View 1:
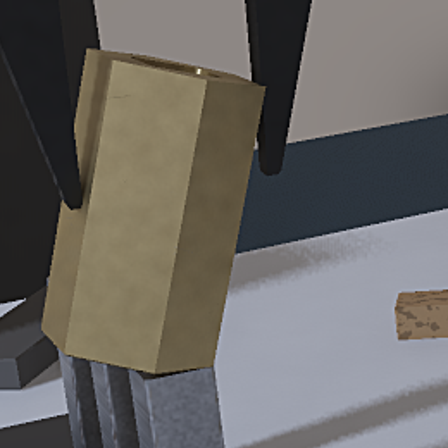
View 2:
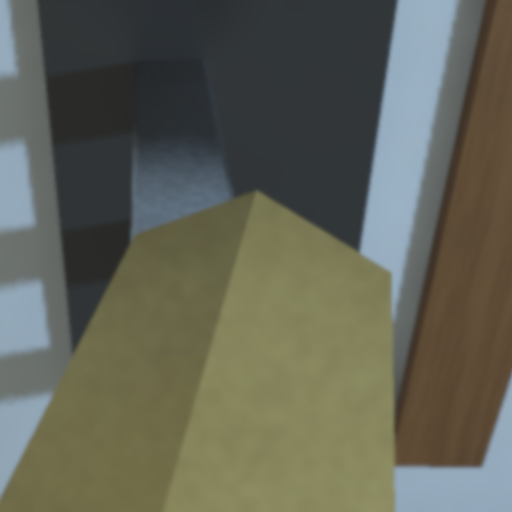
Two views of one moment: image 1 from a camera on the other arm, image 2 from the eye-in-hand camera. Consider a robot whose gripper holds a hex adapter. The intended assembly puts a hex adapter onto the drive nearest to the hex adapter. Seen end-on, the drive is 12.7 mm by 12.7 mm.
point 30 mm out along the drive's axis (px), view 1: (147, 198)
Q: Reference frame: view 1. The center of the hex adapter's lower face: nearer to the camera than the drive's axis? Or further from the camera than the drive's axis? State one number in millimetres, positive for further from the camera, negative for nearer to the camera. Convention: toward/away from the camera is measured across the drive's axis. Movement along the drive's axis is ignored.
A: -1.9
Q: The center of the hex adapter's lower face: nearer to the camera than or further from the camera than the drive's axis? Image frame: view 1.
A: nearer
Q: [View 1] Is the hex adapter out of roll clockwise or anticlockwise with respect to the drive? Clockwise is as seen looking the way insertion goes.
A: anticlockwise
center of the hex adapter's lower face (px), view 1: (126, 349)
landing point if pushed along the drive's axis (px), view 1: (130, 372)
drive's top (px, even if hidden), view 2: (186, 281)
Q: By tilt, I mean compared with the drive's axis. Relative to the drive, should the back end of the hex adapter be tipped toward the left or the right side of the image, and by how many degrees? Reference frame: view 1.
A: Toward the left side, 17.4 degrees
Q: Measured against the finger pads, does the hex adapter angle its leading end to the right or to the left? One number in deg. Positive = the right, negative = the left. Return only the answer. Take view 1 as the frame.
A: -17.6
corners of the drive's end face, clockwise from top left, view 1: (126, 361), (194, 347), (215, 365), (144, 381)
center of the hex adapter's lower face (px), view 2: (255, 306)
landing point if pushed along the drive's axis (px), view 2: (250, 279)
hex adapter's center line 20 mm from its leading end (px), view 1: (146, 237)
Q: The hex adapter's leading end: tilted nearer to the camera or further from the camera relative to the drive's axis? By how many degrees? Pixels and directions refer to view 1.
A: 3.0° nearer
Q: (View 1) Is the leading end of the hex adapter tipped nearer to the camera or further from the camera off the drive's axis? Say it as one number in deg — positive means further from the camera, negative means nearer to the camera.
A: -3.0
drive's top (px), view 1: (170, 363)
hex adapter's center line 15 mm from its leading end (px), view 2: (229, 420)
